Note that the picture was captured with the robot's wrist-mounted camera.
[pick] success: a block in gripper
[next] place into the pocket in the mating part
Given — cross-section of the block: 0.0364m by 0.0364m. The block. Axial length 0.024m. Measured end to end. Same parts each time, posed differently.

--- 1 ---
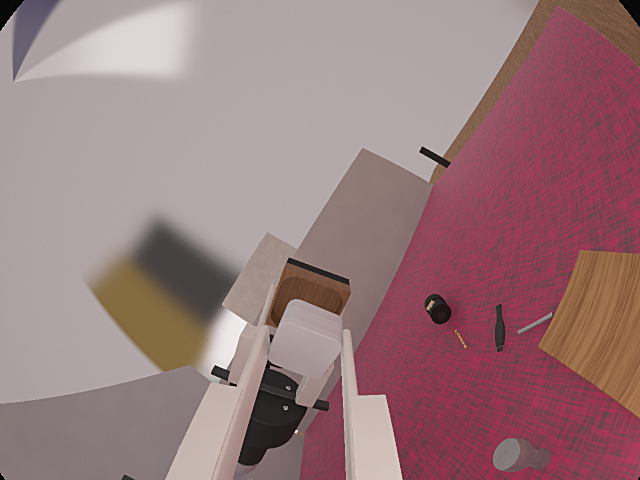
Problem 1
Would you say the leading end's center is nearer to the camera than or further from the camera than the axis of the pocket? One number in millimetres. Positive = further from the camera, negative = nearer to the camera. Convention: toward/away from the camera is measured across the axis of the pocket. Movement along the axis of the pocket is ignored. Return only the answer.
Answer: +2.0
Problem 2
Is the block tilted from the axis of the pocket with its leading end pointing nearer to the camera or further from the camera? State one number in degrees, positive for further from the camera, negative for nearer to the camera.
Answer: -3
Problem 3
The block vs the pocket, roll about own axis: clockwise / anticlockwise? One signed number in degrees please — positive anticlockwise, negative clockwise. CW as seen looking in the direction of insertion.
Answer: -2
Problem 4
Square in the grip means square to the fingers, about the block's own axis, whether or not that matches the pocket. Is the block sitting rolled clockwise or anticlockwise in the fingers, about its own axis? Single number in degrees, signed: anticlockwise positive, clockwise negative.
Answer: -22
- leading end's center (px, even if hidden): (308, 328)
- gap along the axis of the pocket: 17.9 mm

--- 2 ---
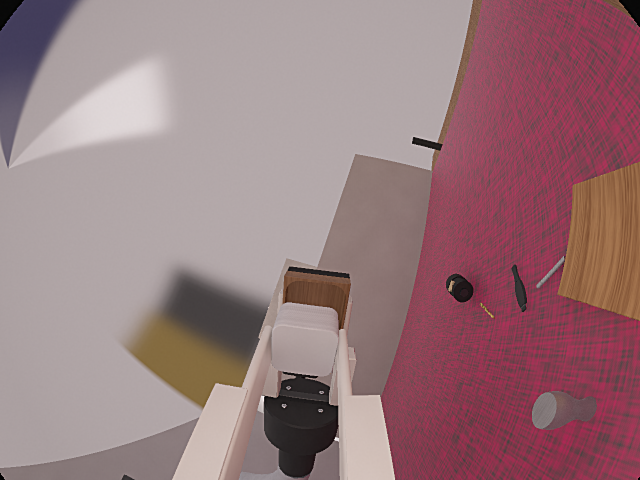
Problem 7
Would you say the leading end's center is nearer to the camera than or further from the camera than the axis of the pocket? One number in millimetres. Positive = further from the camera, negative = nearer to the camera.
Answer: -1.0
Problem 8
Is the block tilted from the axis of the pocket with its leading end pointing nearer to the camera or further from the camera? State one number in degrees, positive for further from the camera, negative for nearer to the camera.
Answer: -3
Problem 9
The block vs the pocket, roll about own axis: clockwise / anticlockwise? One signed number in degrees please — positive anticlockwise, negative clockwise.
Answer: -1
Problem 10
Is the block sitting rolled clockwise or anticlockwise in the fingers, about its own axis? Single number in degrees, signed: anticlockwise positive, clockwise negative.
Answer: -6
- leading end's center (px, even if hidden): (306, 328)
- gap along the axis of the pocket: 28.0 mm
